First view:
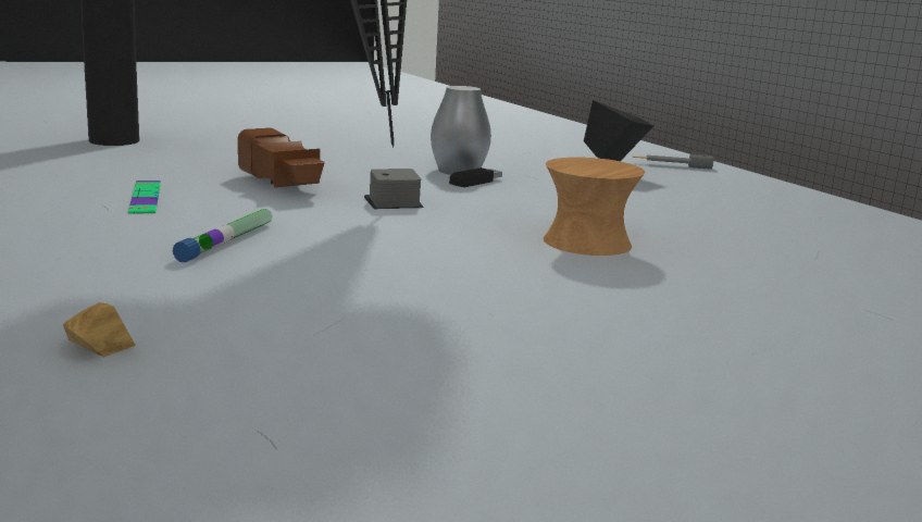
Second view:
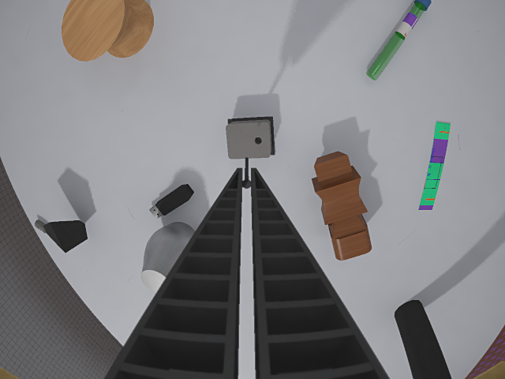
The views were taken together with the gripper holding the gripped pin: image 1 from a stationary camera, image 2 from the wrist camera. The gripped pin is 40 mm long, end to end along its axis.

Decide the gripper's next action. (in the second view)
Tilt the gripped pin's back end 8° left and 7° up in the image, pivoting on its tip. Shift the gripped pin 6.0 mm right and 8.4 mm up in the image. Then push it straight in.
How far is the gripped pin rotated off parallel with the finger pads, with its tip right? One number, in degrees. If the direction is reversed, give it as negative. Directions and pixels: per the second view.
0
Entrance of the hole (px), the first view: (385, 174)
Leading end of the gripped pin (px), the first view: (393, 147)
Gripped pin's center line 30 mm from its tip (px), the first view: (389, 105)
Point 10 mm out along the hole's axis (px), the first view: (386, 160)
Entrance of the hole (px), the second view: (258, 140)
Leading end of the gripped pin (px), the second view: (246, 157)
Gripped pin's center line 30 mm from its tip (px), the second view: (246, 176)
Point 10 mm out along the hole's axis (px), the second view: (256, 143)
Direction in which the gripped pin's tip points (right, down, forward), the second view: [-0.01, -0.45, 0.89]
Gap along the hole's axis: 16.8 mm
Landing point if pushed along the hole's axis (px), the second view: (249, 151)
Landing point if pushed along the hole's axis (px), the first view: (392, 170)
